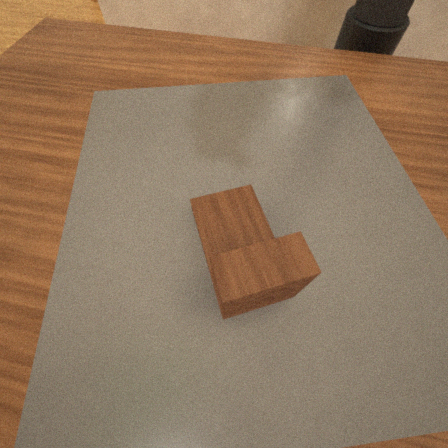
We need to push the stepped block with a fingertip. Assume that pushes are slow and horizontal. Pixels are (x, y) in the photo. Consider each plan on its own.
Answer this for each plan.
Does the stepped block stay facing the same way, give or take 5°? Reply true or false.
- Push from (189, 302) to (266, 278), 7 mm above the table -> false
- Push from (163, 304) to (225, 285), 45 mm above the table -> false
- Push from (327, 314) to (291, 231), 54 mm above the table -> false
